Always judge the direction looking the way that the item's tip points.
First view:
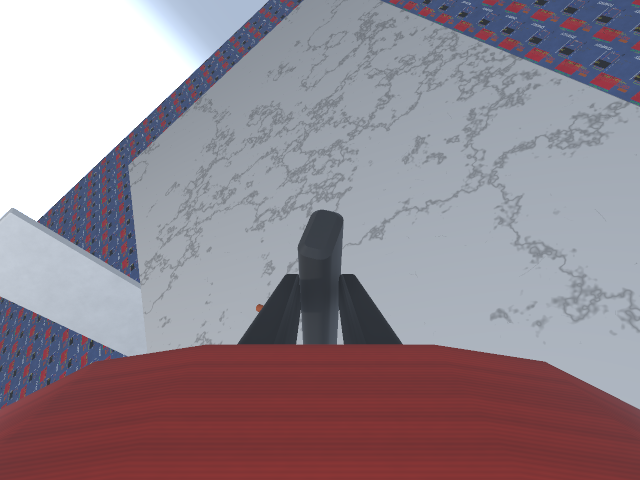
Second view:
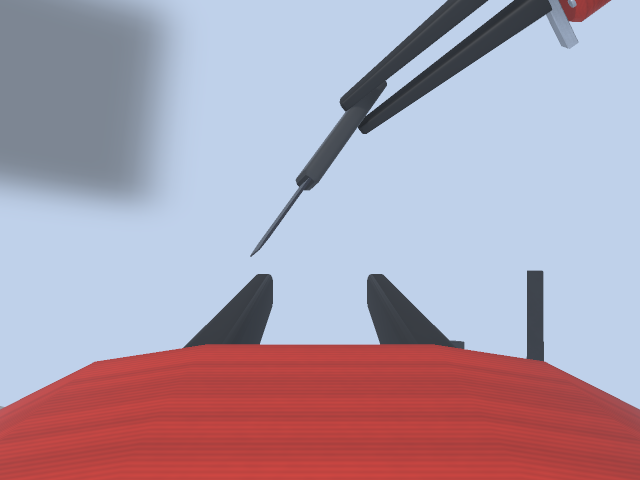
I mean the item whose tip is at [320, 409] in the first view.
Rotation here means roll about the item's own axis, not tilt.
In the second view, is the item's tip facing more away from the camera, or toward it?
Toward

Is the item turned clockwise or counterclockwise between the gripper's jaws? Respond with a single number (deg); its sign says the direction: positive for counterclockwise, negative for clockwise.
-17

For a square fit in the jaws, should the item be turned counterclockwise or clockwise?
Counterclockwise
